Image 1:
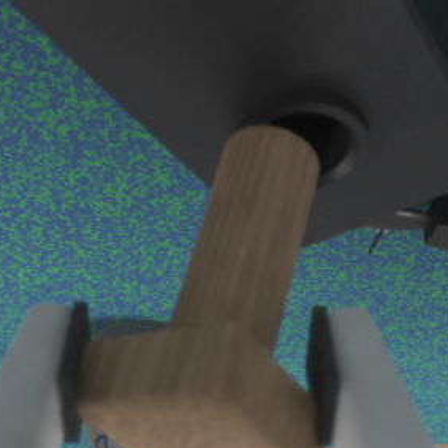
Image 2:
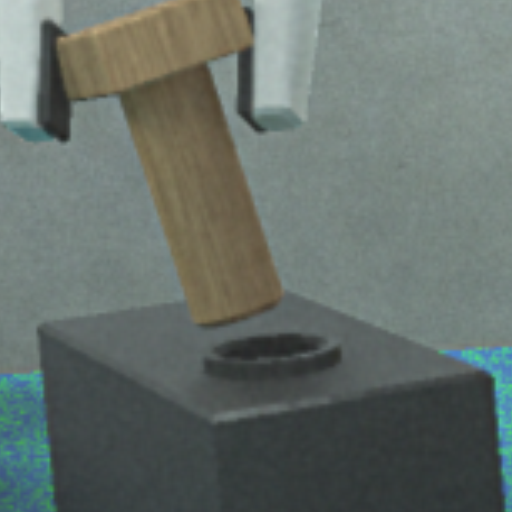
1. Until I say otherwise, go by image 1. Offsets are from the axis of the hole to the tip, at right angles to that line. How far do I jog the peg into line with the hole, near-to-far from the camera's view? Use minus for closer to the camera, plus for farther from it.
+3.9 mm

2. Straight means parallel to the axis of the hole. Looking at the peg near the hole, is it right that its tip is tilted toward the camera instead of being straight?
No

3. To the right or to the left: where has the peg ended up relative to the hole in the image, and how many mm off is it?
To the left, 3.9 mm

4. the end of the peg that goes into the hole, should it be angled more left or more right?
left
